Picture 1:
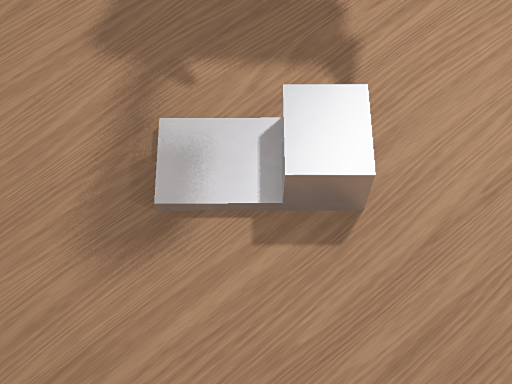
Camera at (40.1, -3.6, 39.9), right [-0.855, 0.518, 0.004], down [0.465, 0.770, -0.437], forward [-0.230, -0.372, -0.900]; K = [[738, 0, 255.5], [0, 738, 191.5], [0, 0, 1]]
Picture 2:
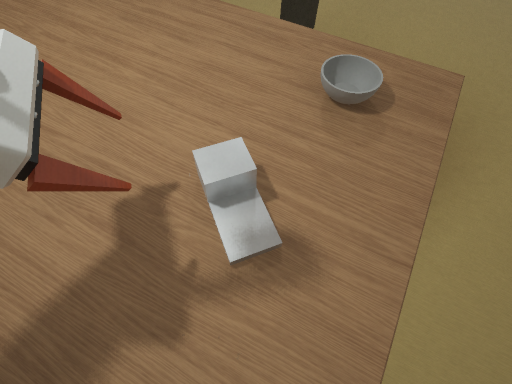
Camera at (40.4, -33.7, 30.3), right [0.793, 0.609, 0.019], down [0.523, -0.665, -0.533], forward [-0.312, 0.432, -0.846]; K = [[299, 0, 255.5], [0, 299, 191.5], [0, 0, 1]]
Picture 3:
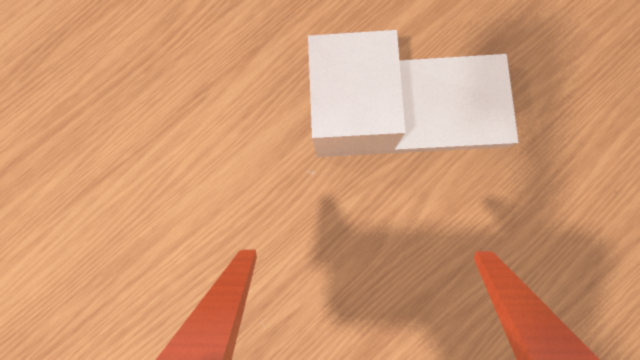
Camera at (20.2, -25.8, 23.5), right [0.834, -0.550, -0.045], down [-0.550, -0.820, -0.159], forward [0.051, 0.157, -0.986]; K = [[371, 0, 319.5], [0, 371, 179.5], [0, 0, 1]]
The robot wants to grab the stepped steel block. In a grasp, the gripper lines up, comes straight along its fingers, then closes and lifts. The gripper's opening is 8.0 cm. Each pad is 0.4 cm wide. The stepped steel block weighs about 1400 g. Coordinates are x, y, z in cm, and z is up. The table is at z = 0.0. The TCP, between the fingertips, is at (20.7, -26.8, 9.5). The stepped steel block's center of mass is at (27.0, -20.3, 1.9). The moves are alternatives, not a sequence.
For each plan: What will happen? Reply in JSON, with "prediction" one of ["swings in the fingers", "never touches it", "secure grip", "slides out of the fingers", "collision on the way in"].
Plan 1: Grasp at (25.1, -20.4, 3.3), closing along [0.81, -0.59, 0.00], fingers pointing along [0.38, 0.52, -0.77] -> {"prediction": "swings in the fingers"}
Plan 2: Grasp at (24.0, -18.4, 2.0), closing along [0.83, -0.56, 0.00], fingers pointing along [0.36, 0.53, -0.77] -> {"prediction": "collision on the way in"}
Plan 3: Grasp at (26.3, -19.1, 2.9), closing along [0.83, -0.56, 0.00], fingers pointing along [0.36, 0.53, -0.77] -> {"prediction": "secure grip"}
